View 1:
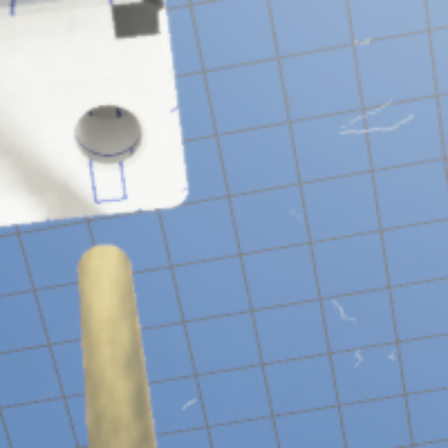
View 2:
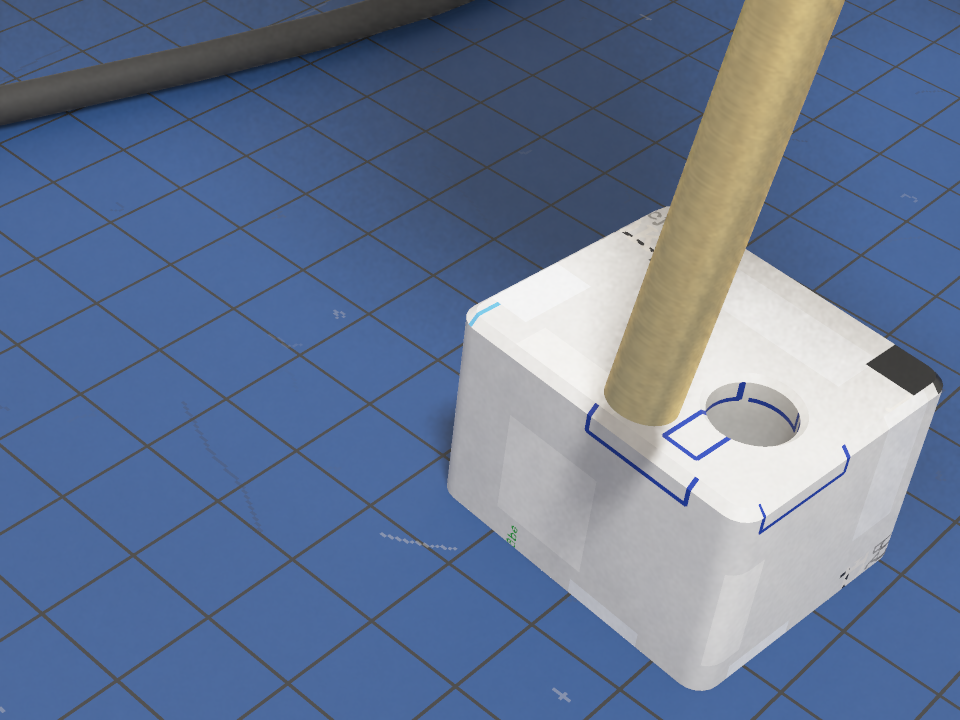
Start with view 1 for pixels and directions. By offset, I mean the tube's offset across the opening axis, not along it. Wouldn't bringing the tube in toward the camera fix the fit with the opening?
Yes
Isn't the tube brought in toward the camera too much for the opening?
No
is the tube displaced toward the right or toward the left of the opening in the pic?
toward the left
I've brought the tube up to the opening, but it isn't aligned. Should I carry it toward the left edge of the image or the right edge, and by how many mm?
The right edge, 0.9 mm
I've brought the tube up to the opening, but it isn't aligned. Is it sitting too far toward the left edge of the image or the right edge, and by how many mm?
The left edge, 0.9 mm
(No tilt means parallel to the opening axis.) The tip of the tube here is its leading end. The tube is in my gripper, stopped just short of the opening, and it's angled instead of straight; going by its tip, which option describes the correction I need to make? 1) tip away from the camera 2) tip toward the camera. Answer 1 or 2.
2
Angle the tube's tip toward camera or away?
toward
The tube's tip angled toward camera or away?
away
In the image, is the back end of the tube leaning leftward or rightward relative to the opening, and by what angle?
Rightward, 2.7°
